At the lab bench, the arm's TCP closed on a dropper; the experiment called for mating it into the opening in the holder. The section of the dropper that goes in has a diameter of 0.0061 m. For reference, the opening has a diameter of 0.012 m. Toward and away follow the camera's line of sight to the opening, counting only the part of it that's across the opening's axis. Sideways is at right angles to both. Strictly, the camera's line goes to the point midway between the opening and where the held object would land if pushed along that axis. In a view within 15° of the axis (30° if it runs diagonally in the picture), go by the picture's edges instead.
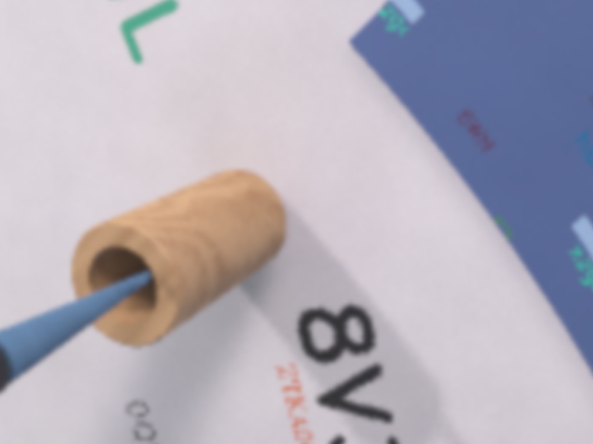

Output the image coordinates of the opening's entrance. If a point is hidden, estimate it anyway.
(122, 285)
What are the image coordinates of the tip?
(148, 275)
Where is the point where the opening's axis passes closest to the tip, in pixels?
(116, 288)
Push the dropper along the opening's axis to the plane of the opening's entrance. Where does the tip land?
(153, 272)
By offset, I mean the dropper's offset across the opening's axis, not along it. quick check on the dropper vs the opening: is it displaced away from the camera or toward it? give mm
toward the camera, 6 mm
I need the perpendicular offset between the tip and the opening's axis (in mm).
6
